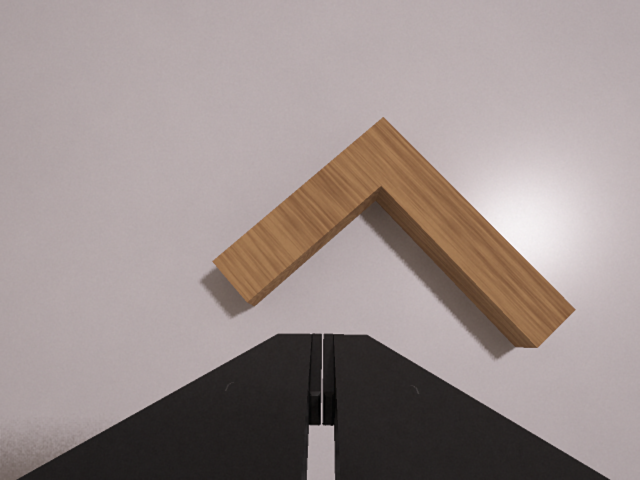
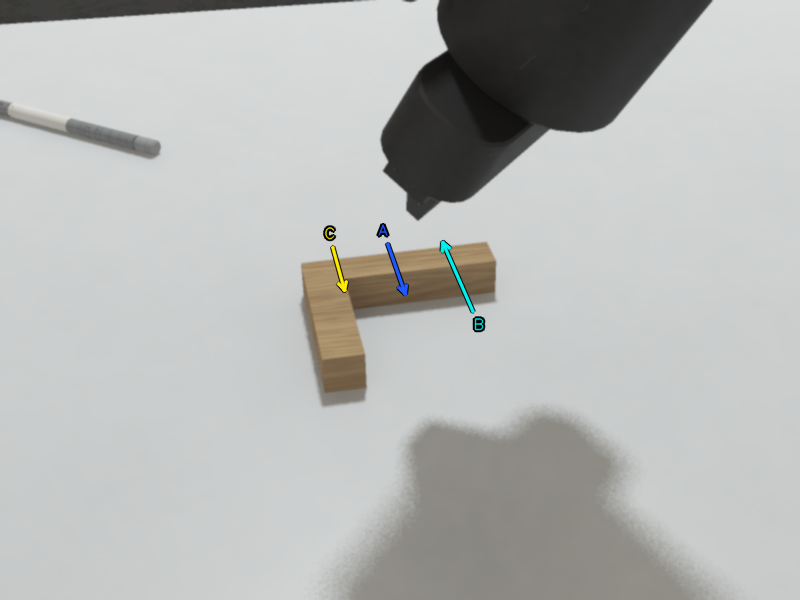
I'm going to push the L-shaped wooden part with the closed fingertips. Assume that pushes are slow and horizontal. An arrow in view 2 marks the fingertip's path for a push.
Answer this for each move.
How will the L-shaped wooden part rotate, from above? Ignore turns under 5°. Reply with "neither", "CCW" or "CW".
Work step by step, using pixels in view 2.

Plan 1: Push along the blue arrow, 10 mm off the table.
Center of mass: [374, 298]
Path: [387, 243] to [405, 293]
Looking along the push, its line passes 14 mm left of the center of mass.
Pushing on the left turns it clockwise.
Answer: CW
